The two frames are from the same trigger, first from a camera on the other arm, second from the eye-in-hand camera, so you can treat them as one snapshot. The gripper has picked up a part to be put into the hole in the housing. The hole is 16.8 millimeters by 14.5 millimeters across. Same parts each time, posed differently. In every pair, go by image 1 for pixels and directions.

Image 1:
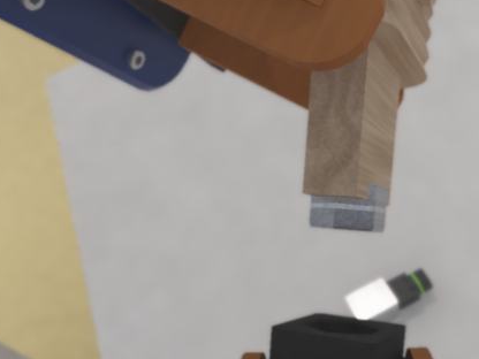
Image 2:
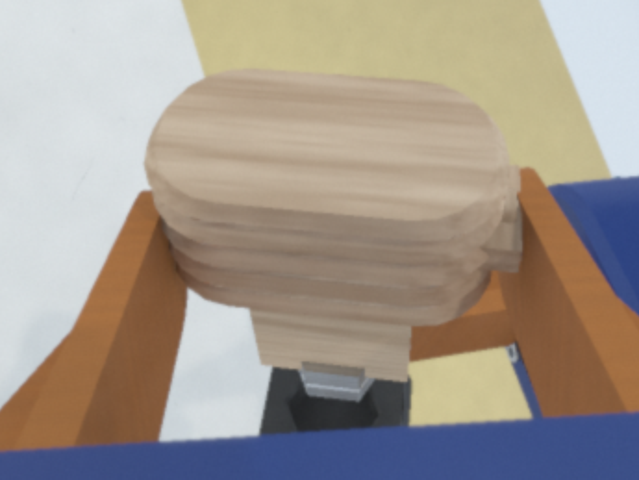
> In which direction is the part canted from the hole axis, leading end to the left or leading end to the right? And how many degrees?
0 deg
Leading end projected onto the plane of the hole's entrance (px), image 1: (339, 327)
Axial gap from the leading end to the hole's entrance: 20 mm

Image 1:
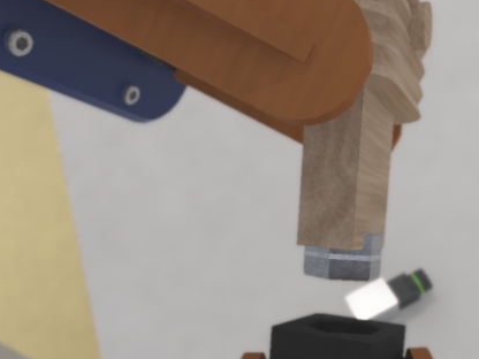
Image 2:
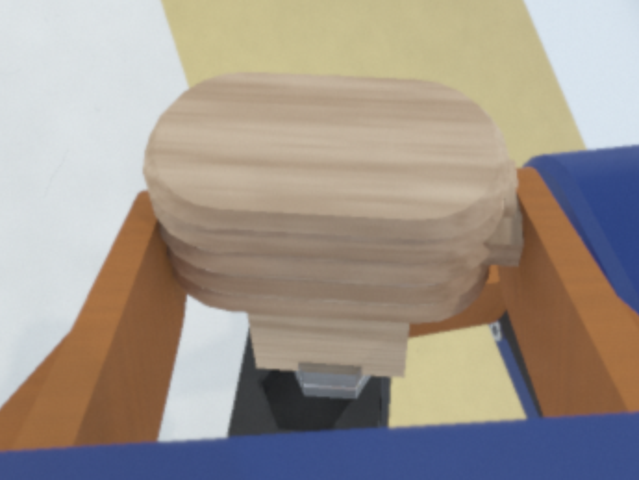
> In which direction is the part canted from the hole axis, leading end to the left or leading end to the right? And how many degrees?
1 deg right
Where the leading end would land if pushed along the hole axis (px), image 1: (337, 329)
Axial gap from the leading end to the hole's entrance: 11 mm

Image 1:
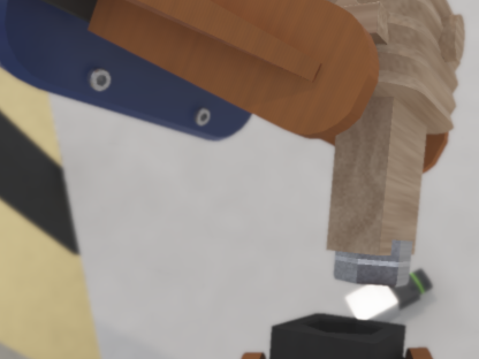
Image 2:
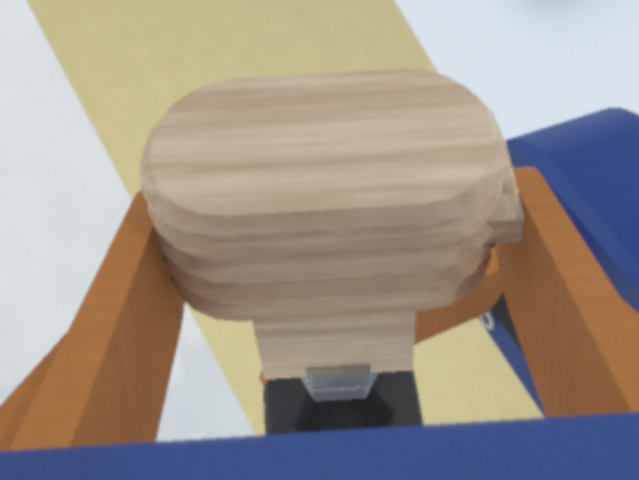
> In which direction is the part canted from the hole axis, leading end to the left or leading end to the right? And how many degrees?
0 deg
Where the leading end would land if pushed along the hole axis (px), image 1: (366, 329)
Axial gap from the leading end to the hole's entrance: 10 mm

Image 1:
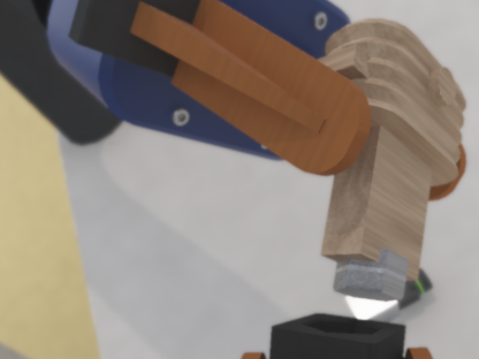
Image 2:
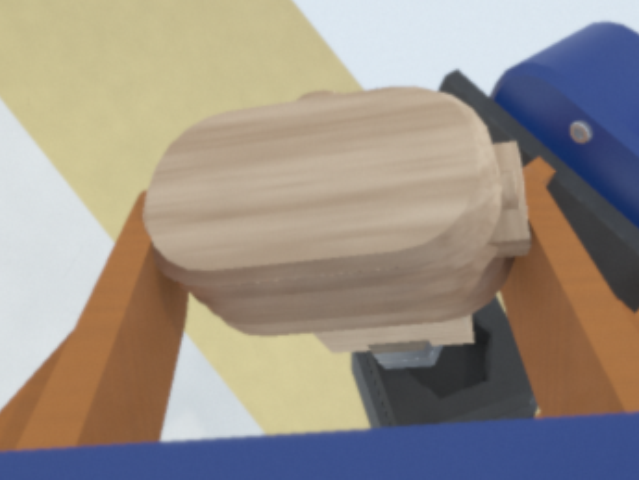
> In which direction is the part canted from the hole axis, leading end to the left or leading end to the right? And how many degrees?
4 deg left
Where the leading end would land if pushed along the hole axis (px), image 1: (364, 323)
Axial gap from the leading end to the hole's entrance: 6 mm

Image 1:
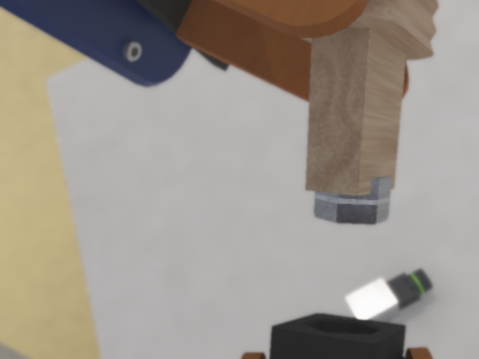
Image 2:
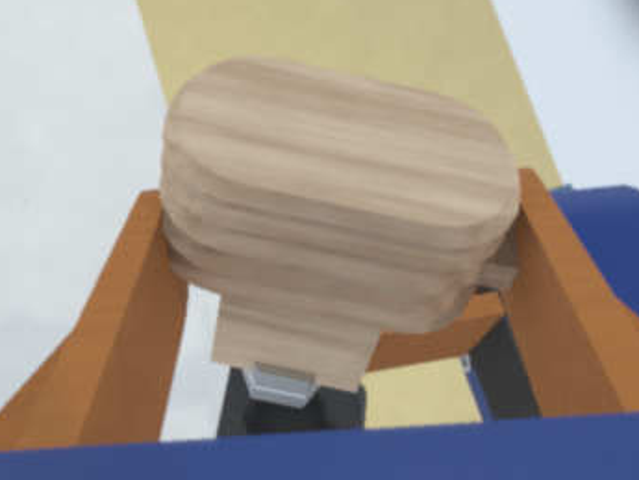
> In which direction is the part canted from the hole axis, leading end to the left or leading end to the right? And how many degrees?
1 deg right
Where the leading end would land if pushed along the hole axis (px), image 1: (342, 325)
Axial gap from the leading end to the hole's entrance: 23 mm

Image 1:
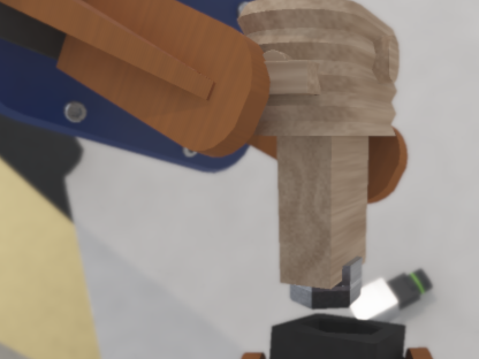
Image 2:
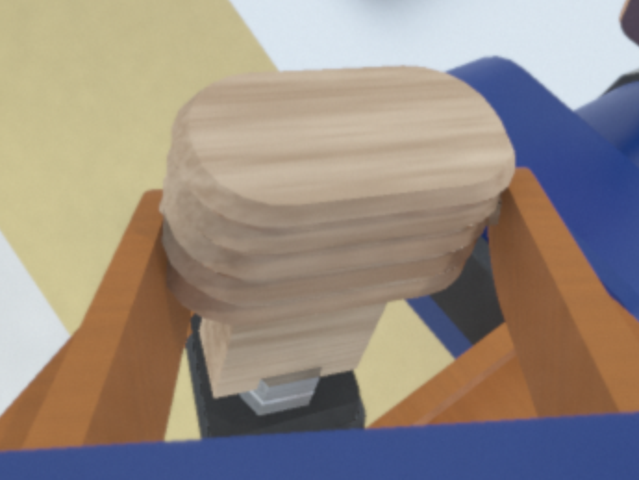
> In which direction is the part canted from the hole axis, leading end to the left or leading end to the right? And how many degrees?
4 deg right
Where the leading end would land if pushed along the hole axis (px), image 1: (324, 321)
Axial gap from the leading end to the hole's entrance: 5 mm
